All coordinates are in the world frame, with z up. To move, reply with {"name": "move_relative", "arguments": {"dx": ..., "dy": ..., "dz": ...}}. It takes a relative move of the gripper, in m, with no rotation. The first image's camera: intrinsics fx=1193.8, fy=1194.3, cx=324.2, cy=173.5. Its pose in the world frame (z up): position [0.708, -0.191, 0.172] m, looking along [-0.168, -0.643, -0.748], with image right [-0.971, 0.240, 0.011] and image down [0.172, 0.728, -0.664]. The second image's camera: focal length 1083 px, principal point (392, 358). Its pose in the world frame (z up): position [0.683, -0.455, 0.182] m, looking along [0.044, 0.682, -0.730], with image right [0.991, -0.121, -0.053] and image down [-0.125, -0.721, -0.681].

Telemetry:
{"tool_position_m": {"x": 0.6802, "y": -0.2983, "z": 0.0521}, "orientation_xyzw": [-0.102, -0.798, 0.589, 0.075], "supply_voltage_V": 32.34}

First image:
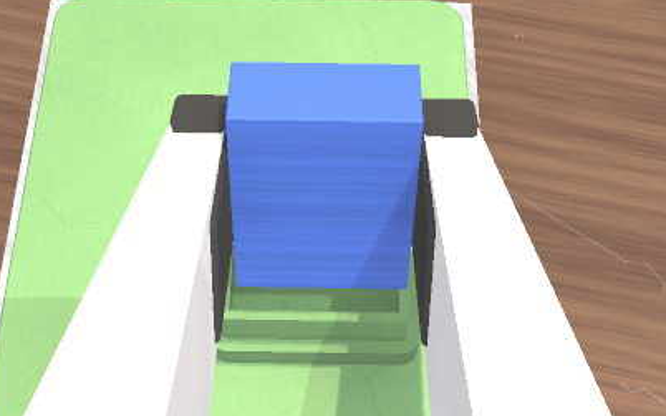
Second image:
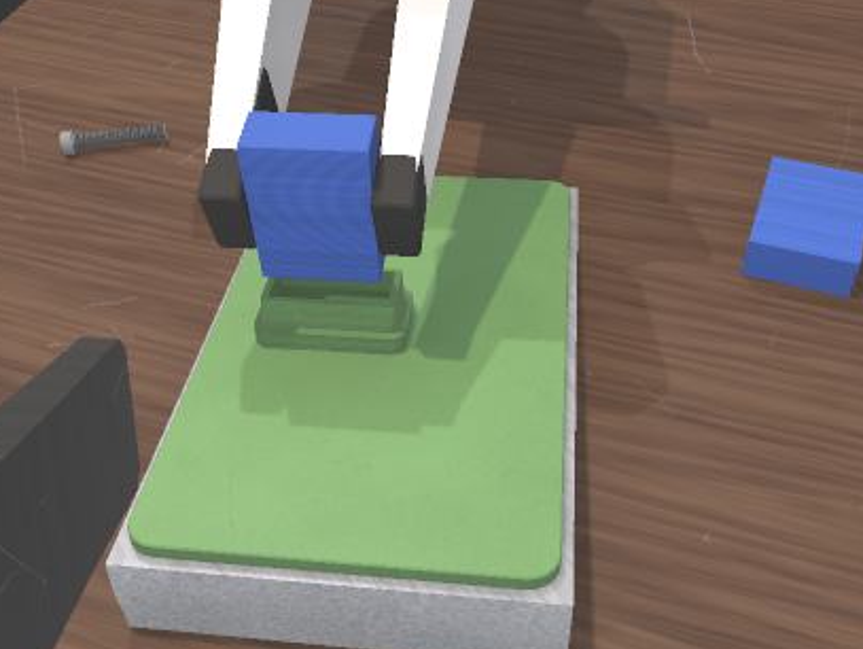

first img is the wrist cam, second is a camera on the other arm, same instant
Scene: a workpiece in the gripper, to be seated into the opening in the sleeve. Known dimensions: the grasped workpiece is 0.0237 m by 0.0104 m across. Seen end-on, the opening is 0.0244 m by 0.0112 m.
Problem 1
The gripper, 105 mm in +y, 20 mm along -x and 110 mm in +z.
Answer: {"name": "move_relative", "arguments": {"dx": -0.0200, "dy": 0.1050, "dz": 0.1100}}
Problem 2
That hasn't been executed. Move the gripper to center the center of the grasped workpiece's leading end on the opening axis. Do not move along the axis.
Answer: {"name": "move_relative", "arguments": {"dx": 0.0010, "dy": -0.0003, "dz": 0.0000}}
